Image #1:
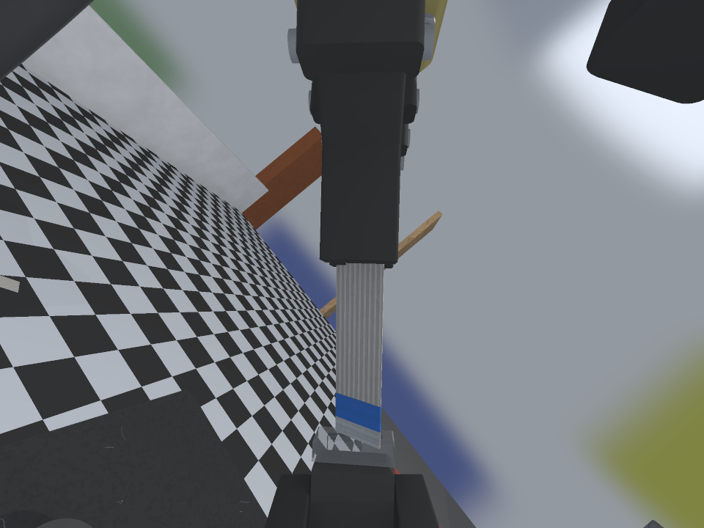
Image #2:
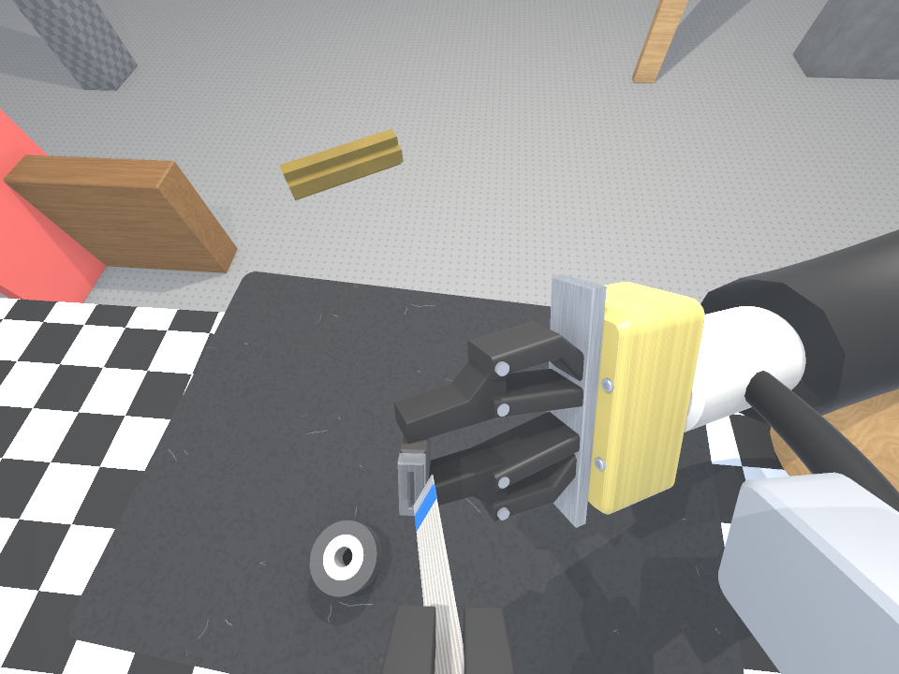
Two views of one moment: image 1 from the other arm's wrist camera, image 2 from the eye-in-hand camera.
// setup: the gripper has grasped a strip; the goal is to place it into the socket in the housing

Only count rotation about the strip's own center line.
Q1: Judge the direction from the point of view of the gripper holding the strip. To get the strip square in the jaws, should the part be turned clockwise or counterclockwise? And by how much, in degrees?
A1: counterclockwise, 27.1°
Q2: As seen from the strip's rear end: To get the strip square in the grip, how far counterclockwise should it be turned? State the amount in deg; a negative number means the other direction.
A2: 27.1
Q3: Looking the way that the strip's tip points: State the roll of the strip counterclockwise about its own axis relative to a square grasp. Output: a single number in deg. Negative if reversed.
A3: -27.1
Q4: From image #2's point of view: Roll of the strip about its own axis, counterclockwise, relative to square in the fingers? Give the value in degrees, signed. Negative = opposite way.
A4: -27.1
